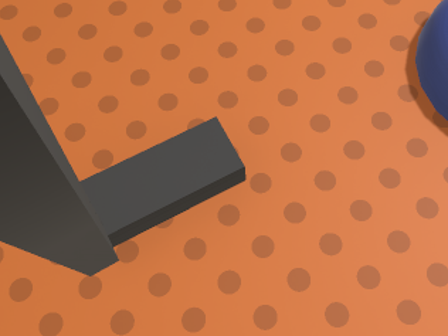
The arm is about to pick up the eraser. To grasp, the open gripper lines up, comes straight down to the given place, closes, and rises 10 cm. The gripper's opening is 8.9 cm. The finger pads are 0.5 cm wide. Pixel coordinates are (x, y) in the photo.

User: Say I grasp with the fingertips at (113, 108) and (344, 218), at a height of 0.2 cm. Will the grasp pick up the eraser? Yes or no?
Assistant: No
